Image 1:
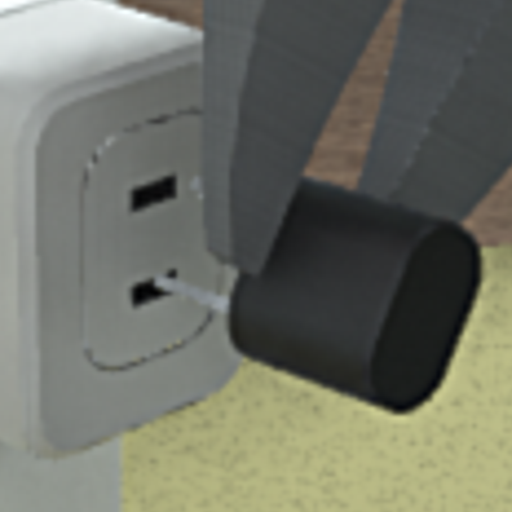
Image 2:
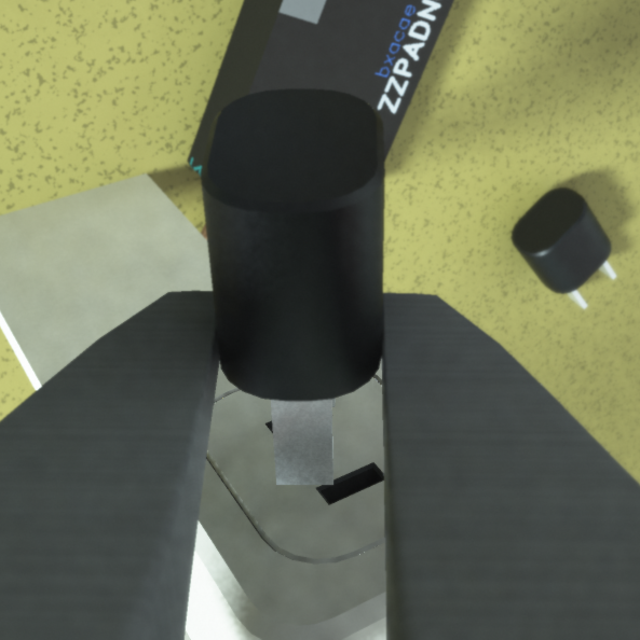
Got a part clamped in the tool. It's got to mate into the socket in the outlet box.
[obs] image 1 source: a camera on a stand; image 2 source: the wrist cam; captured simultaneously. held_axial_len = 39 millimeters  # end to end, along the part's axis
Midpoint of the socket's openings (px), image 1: [153, 241]
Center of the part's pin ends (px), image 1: [187, 237]
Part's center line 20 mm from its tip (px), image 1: [304, 277]
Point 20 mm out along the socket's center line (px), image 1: [269, 283]
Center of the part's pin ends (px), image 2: [307, 441]
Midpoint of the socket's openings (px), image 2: [324, 450]
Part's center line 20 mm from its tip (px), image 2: [301, 305]
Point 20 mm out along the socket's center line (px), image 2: [319, 318]
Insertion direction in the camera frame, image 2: [0.02, 0.79, 0.61]
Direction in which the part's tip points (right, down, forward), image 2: [0.01, 0.79, 0.61]
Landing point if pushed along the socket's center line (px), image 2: [308, 462]
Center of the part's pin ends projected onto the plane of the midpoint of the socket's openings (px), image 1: [168, 230]
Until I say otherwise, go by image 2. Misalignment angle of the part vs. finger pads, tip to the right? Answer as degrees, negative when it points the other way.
0.8
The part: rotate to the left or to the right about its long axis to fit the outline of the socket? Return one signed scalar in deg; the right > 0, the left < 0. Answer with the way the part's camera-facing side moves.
31.3
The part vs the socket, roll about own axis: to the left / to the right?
Left
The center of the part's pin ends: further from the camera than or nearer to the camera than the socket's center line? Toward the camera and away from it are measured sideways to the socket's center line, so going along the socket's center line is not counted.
Nearer
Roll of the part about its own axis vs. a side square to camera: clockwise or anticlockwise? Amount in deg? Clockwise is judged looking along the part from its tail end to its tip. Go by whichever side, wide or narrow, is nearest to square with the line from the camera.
Clockwise, 3.9°
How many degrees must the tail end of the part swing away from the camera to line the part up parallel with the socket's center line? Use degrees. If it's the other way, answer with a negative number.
0.4
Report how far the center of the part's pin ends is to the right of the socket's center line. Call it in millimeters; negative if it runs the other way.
-2.0
